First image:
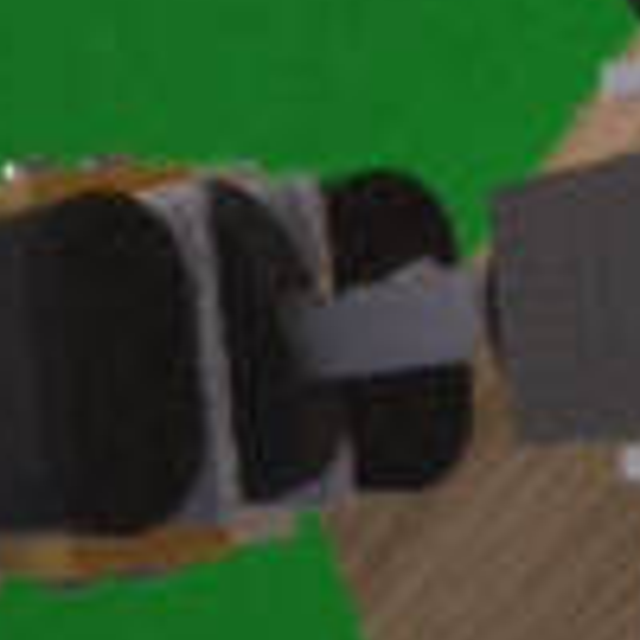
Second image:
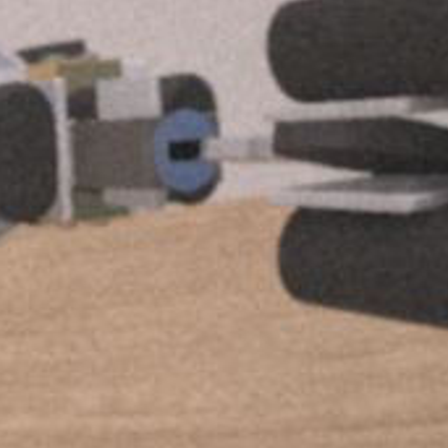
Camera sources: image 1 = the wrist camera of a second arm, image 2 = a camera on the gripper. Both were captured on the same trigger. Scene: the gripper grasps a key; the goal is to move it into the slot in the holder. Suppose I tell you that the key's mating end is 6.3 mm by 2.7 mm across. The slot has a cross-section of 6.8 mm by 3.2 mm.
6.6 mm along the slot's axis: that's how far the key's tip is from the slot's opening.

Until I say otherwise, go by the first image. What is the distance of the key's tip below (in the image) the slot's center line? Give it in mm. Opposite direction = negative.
-1
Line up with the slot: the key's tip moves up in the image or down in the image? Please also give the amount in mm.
Down, 1 mm
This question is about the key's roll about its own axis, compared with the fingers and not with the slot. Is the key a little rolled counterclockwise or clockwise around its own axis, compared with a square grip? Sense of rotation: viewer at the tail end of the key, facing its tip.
Clockwise
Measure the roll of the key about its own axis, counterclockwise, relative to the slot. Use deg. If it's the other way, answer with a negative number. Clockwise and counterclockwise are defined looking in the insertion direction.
-13
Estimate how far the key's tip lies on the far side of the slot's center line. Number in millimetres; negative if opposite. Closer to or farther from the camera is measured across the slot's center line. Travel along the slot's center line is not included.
0
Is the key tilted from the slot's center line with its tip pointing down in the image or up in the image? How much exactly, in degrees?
0 deg
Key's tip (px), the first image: (493, 298)
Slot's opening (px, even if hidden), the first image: (566, 308)
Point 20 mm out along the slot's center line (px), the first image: (370, 337)
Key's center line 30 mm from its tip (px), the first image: (234, 342)
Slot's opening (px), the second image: (186, 150)
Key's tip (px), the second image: (206, 150)
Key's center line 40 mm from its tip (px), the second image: (425, 146)
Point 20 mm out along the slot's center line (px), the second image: (274, 149)
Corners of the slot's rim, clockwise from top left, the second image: (167, 141), (203, 138), (204, 159), (168, 163)
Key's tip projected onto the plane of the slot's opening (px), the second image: (179, 150)
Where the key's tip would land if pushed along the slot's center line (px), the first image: (563, 286)
